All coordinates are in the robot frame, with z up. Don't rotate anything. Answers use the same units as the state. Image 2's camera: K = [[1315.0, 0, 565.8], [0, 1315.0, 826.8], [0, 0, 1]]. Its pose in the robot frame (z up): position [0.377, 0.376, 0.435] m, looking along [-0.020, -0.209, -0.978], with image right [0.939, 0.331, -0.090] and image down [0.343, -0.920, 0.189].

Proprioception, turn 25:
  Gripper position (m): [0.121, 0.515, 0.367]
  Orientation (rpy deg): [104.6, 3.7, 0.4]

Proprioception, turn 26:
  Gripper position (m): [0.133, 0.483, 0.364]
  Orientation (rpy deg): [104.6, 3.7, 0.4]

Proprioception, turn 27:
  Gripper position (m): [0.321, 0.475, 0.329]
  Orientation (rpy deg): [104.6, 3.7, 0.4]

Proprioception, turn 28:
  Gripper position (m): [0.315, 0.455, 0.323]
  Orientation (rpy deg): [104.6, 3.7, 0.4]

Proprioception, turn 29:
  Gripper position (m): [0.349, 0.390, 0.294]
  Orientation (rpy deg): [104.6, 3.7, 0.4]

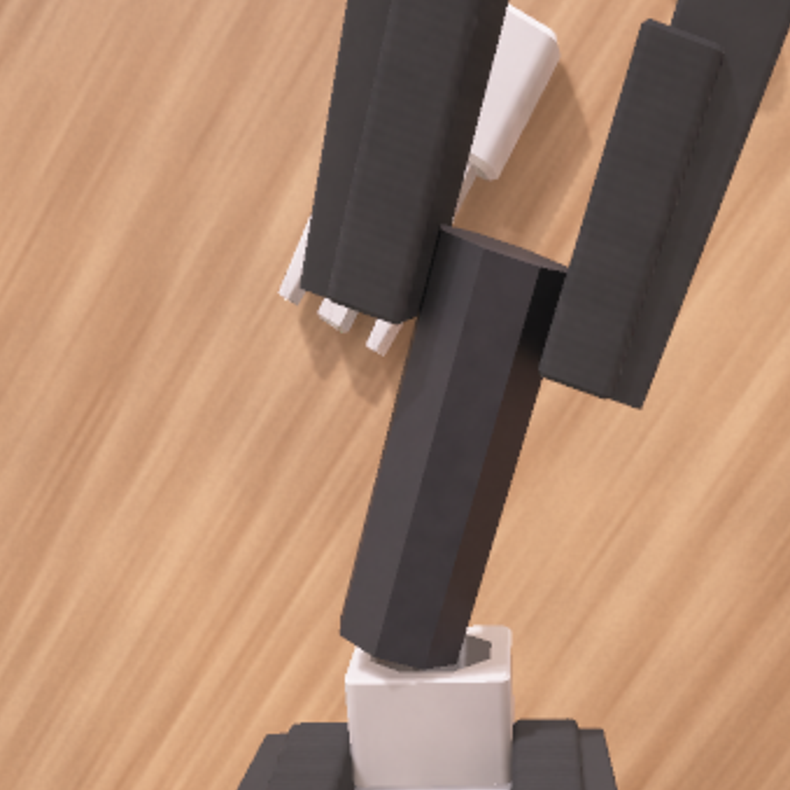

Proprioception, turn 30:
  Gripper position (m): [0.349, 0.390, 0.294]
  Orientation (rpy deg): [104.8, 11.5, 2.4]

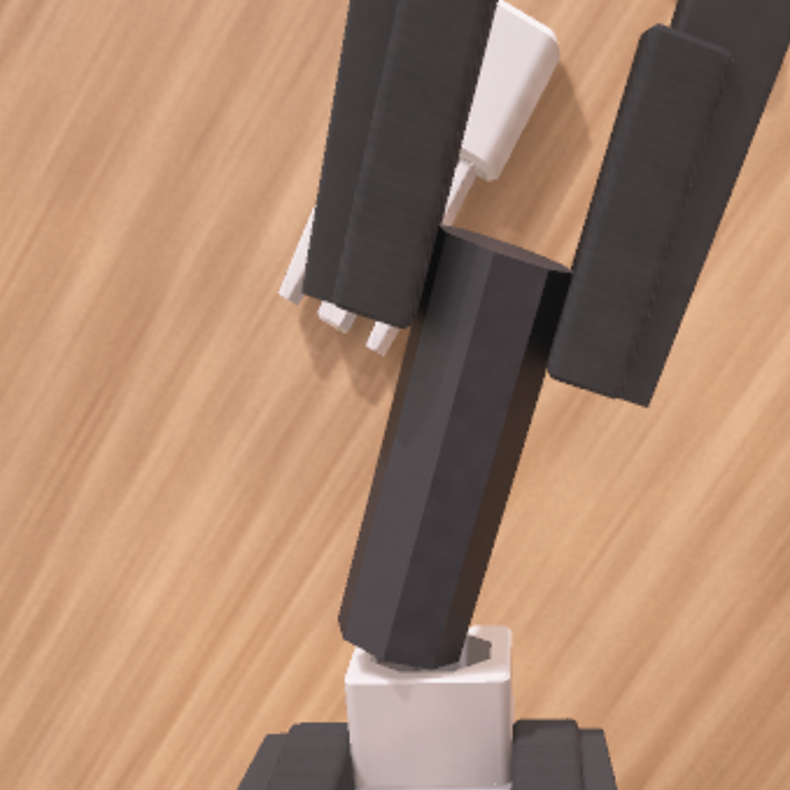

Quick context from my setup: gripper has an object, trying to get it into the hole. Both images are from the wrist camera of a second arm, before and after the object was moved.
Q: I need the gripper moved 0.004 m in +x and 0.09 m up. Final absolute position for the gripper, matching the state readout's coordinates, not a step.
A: [0.353, 0.390, 0.384]

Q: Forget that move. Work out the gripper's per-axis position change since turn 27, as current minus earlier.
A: [0.028, -0.085, -0.035]

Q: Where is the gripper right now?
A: [0.349, 0.390, 0.294]
